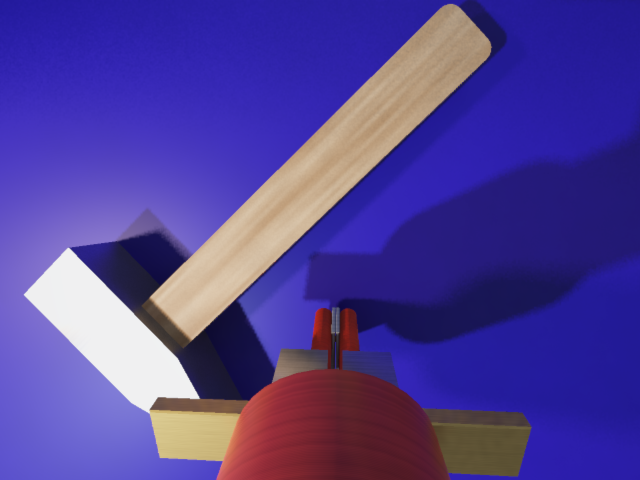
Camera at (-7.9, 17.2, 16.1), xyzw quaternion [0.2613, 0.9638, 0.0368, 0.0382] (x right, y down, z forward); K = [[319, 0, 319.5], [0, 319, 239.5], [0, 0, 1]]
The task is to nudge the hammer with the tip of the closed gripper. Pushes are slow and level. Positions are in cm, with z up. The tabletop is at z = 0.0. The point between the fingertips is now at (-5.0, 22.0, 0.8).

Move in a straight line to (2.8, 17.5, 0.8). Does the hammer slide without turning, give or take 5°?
Yes

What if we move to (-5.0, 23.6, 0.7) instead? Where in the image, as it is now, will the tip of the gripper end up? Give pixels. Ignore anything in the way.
(351, 352)

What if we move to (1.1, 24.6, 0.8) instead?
(257, 426)
